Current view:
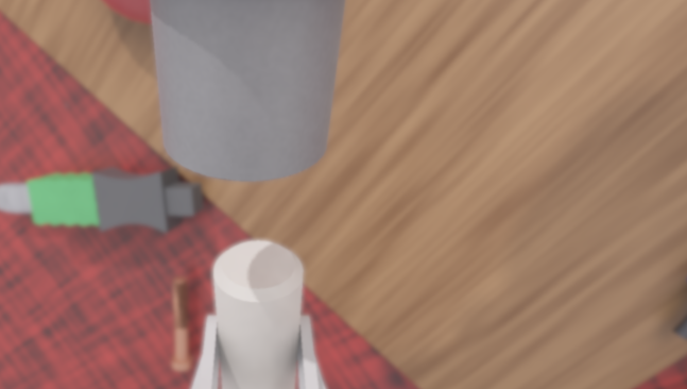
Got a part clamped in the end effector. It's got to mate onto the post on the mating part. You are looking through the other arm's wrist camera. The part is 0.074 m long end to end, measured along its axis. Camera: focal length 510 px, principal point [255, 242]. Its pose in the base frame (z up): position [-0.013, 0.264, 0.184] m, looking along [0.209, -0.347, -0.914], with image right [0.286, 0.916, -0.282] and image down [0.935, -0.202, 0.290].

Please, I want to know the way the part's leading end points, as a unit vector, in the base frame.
[0.85, -0.40, -0.33]
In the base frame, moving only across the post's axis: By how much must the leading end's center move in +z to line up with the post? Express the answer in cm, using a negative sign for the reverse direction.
-0.78
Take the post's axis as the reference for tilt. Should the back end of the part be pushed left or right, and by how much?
Left, 2°
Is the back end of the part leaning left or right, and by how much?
Right, 2°
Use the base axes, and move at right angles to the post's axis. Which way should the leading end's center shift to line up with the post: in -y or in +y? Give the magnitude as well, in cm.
+y, 0.04 cm
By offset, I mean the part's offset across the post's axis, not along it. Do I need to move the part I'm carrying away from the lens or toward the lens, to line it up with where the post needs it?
I need to move it away from the lens.
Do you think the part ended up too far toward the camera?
Yes
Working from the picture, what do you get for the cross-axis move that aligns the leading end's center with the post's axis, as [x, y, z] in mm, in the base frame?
[-3.0, 0.4, -7.8]
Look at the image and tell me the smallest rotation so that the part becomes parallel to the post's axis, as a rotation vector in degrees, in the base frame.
[1, 0, 2]
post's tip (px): [258, 263]
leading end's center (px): [245, 139]
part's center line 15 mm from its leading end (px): [247, 17]
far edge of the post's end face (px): [257, 240]
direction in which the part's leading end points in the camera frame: [-0.03, 0.78, 0.62]
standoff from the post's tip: 2.84 cm
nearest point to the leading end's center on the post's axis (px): [258, 112]
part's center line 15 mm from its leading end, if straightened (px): [243, 17]
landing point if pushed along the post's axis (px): [248, 295]
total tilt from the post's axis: 2°
